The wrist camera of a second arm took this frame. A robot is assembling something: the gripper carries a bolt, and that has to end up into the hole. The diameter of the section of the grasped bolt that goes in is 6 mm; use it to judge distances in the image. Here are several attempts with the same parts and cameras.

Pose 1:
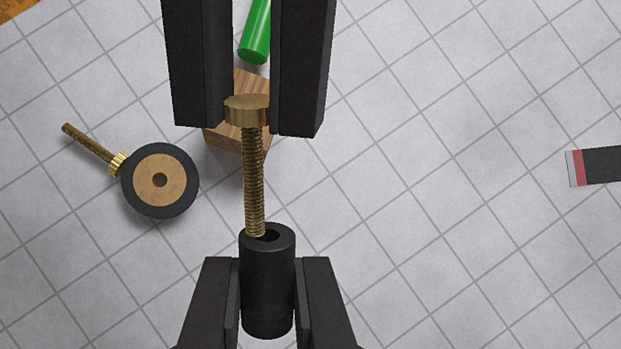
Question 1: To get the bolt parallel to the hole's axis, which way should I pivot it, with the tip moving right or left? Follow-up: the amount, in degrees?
left, 1 deg

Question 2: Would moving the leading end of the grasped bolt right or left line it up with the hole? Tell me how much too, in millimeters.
right, 3 mm

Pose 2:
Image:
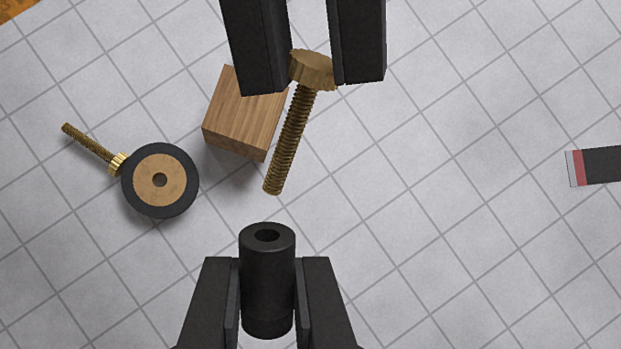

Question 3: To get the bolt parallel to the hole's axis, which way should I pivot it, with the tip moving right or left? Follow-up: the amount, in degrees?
right, 16 deg

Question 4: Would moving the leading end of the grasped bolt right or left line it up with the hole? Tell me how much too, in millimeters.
left, 1 mm

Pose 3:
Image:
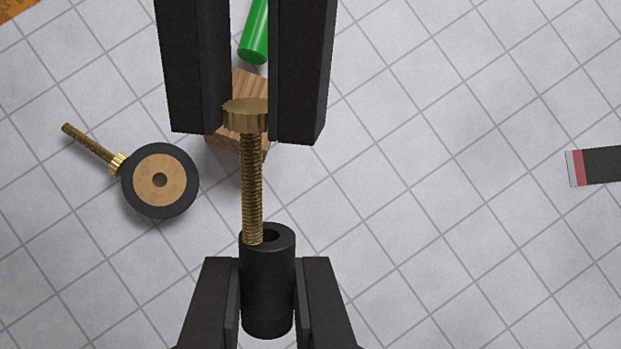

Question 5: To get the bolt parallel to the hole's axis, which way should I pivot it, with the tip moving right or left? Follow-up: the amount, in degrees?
0 deg

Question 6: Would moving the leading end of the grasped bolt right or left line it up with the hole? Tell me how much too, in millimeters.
right, 4 mm

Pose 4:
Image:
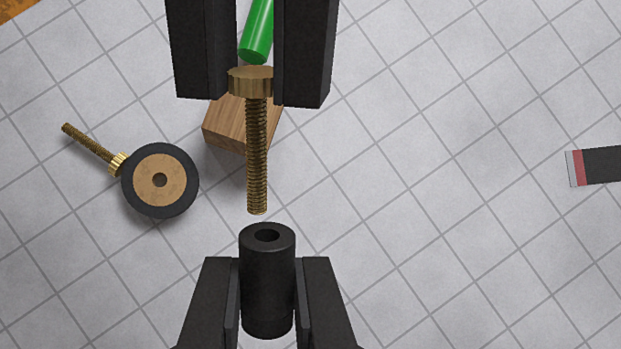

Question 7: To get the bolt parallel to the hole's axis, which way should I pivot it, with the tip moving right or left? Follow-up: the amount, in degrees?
0 deg

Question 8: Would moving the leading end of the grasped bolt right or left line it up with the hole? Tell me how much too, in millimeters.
right, 3 mm

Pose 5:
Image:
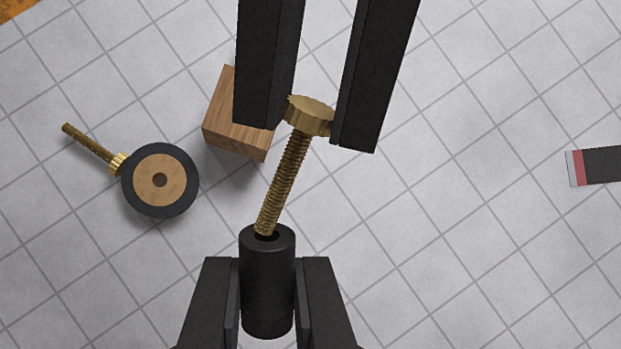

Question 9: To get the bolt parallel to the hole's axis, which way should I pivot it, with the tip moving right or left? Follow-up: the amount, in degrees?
right, 19 deg

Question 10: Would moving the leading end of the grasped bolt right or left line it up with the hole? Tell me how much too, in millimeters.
right, 1 mm

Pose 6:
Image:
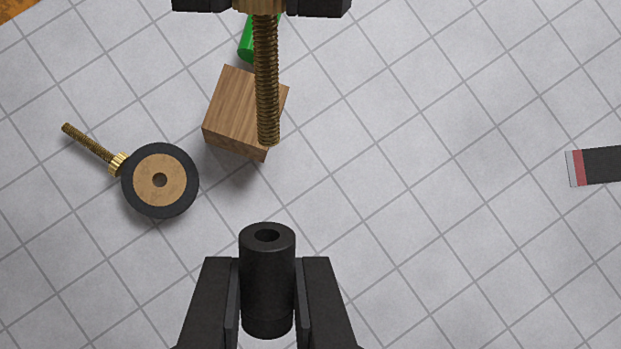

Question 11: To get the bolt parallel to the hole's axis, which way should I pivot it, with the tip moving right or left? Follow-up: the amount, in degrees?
left, 2 deg

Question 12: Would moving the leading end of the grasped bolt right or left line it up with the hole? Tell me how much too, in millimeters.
0 mm

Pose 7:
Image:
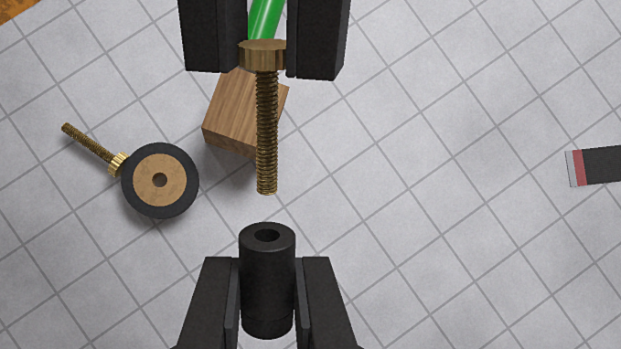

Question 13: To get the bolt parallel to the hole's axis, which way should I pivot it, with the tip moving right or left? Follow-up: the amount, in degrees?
0 deg

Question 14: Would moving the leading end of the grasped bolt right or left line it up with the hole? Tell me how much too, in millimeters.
0 mm

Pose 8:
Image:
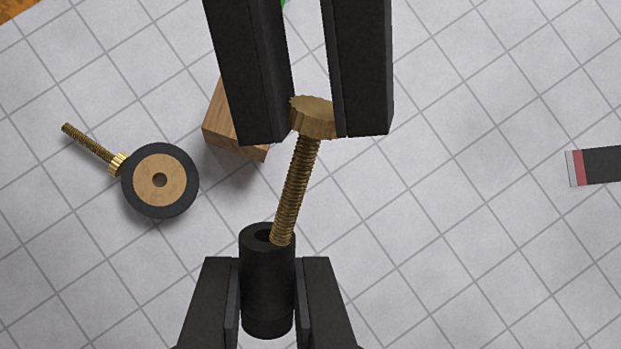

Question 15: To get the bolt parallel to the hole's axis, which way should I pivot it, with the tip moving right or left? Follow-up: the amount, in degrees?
right, 13 deg

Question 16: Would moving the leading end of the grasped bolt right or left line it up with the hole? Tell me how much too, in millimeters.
left, 3 mm
